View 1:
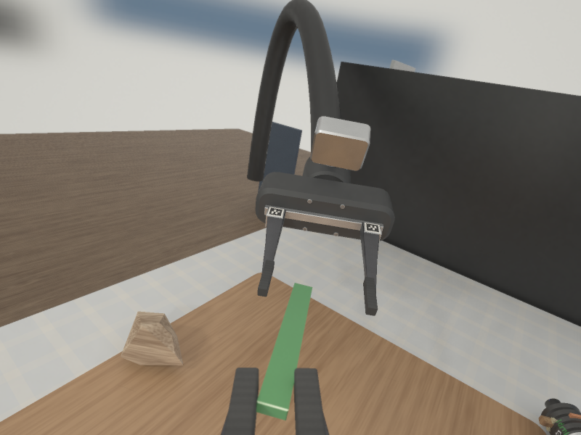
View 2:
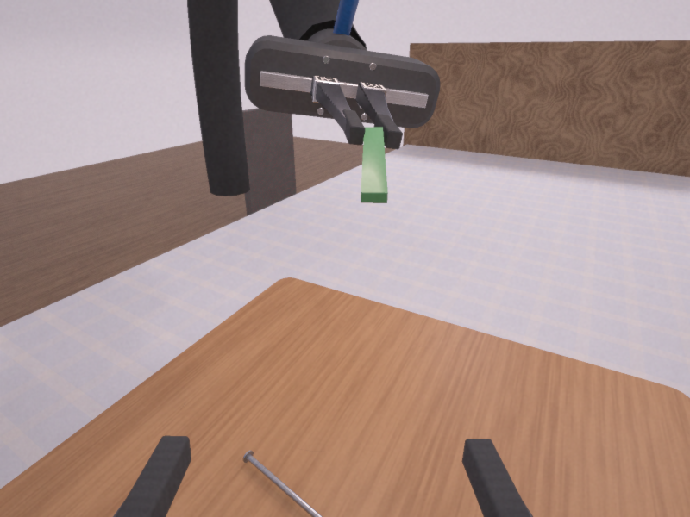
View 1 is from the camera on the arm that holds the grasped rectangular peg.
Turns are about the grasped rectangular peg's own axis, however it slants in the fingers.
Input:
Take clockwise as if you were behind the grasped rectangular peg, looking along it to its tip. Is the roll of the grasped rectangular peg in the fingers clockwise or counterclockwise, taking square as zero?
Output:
clockwise

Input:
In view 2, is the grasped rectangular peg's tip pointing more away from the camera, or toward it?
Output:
toward

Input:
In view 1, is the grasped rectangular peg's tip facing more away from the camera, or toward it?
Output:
away
